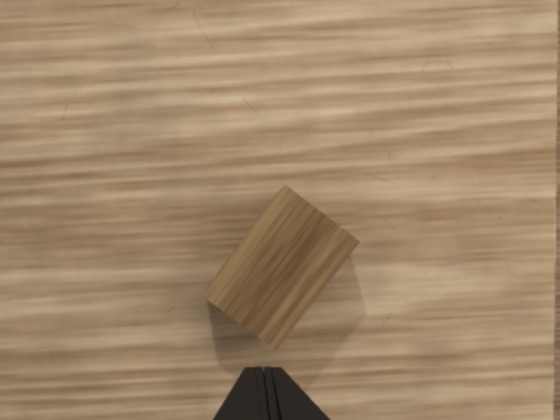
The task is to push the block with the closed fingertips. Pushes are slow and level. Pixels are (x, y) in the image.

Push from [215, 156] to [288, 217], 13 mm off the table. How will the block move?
It slides, and turns clockwise by about 30° (seen from above).
